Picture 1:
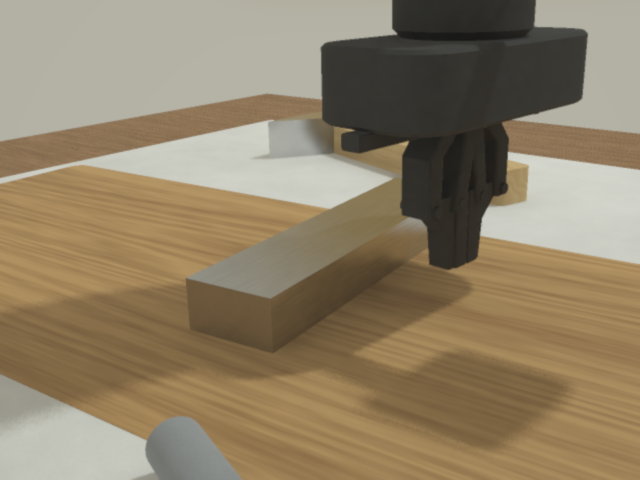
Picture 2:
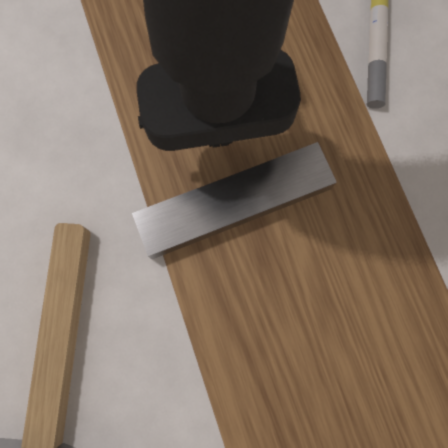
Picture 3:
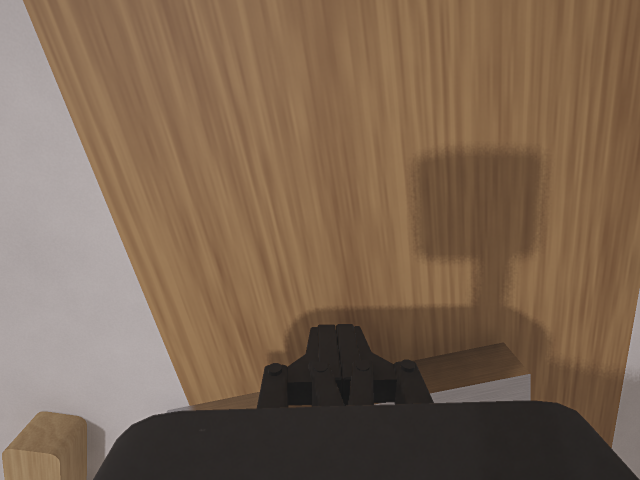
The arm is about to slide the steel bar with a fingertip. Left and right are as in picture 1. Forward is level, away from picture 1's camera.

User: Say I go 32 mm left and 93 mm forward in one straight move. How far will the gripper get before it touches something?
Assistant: About 34 mm
